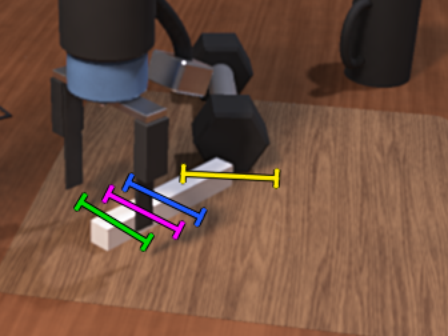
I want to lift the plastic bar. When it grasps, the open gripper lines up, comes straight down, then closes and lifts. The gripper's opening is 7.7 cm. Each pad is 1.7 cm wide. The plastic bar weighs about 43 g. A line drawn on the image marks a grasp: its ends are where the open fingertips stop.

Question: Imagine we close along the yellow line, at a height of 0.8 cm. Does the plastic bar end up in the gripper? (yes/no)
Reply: no
